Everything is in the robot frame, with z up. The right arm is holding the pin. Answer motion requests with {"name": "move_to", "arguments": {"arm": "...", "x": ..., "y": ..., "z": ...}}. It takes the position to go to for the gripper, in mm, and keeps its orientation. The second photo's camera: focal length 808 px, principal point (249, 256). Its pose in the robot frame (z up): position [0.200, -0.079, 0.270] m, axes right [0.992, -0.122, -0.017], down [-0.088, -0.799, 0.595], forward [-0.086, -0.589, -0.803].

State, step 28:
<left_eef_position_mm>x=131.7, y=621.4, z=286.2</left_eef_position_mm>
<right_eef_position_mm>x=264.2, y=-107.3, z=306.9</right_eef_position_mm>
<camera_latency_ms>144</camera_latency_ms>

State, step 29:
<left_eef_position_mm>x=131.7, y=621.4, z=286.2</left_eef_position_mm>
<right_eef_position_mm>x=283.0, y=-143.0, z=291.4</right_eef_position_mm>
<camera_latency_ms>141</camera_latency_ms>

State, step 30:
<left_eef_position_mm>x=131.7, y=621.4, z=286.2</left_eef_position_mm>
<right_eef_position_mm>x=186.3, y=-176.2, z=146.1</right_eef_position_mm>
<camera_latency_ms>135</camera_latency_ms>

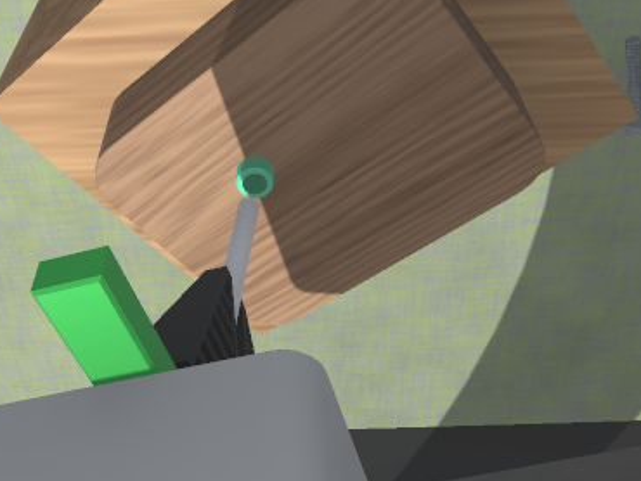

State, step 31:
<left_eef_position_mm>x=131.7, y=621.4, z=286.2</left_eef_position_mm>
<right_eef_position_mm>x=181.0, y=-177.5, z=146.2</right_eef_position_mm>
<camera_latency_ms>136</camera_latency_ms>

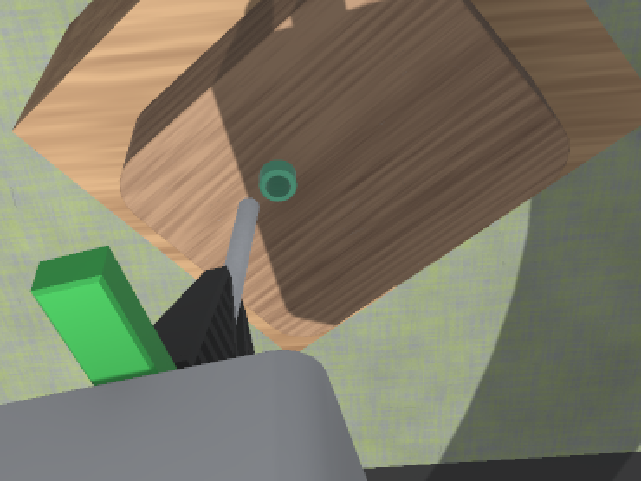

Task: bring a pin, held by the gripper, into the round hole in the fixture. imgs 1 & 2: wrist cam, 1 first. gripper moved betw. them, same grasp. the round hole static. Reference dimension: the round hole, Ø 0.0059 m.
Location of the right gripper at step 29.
x=283.0, y=-143.0, z=291.4
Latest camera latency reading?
136 ms
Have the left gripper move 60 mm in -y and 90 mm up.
{"name": "move_to", "arguments": {"arm": "left", "x": 131.7, "y": 561.4, "z": 376.2}}
